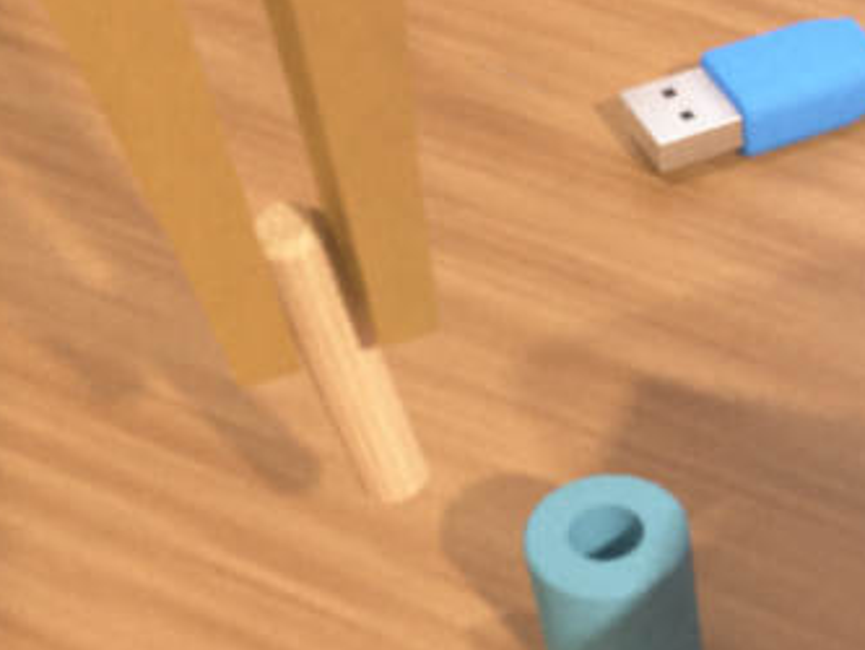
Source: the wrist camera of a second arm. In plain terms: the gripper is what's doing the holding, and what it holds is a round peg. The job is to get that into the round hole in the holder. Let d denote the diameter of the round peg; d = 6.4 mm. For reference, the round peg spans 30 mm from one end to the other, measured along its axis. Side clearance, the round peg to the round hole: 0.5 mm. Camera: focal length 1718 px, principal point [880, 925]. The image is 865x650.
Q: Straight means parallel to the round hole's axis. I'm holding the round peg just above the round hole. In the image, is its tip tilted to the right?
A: Yes
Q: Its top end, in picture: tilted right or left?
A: left
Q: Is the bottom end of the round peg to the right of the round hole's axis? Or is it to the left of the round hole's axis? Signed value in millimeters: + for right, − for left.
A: -18.1
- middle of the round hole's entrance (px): [606, 532]
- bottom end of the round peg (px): [397, 483]
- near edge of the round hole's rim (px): [613, 560]
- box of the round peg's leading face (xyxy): [373, 464, 421, 501]
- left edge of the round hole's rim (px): [568, 540]
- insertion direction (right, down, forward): [-0.02, 0.51, 0.86]
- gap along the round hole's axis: 6.6 mm
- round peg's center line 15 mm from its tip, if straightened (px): [358, 355]
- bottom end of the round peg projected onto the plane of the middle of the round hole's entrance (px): [412, 532]
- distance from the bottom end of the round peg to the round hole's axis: 18.8 mm
